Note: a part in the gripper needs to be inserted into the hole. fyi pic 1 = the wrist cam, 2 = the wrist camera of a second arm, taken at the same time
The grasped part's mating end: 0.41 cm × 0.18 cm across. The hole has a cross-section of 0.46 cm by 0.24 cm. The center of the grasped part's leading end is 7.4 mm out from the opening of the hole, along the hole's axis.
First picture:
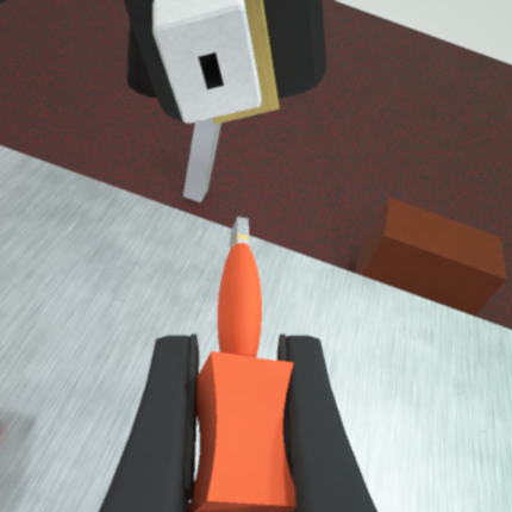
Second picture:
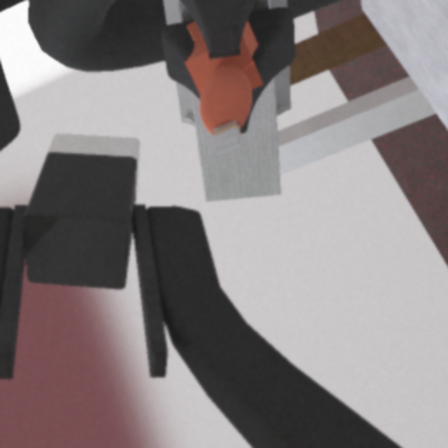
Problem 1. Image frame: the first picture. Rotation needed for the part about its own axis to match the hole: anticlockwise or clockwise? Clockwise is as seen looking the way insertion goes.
anticlockwise
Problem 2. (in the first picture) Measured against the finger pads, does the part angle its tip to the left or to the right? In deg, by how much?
0°
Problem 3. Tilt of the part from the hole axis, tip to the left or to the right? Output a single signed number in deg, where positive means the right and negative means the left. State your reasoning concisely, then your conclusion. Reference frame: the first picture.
Tip at [239, 225]
30 mm back along its center line: [239, 399]
If it were straight, that would be at [258, 396]
The difference has a component of 19.4 px to the left
At about 7.59 px/mm, that's 19.4 / 7.59 = 2.6 mm
Its rear end leans asin(2.6 / 30) = 5° that way, so its tip points to the right
So: 5
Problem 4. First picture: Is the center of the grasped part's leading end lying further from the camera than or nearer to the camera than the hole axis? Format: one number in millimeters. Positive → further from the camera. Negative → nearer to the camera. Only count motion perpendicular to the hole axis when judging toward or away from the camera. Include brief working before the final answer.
The first picture: tip at [239, 225], hole at [211, 71]
The second picture: tip at [227, 146], hole at [96, 166]
Let g be the gap along the axis, d the offset away from the first picture's camera, and s the offset to the right in the first picture
s ≈ 1.6 mm
In the first picture it looks 21.7 mm out along the axis: 0.53 g + 0.85 d - 0.02 s = 21.7
In the second picture it looks 20.3 mm across the axis (right is positive): 0.94 d + 0.33 s = 20.3
Solving: g = 7.3 mm, d = 21.0 mm
So: 21.0
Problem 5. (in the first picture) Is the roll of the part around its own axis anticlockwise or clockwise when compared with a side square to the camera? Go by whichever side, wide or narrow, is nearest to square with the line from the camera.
clockwise
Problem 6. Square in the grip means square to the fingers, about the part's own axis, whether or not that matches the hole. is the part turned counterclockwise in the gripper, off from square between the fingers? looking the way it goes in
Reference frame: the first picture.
no
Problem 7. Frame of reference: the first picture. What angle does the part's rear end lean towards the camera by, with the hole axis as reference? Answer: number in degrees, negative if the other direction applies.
-1
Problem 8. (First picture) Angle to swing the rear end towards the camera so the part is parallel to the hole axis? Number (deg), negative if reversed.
1
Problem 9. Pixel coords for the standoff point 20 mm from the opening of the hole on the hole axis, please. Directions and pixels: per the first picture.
[221, 179]
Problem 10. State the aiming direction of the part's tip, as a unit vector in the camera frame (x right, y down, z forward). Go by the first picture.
[0.00, -0.89, 0.46]
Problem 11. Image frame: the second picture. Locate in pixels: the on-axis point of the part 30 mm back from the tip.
[223, 65]
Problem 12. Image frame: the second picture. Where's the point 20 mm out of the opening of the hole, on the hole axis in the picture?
[108, 114]
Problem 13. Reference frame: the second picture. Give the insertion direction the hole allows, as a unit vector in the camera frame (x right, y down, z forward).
[-0.12, 0.56, -0.82]
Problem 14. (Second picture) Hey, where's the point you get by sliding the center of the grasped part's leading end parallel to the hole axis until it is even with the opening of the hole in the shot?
[229, 167]
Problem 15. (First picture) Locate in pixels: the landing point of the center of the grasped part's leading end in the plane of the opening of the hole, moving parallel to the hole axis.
[235, 192]
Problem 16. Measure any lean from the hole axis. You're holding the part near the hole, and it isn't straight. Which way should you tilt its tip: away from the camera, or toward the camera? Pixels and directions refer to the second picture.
toward
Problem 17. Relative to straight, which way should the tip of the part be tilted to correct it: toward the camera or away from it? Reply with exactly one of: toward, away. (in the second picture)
toward
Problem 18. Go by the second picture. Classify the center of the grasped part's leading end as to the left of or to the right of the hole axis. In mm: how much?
right, 21.0 mm
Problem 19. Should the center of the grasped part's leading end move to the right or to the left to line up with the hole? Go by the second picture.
left
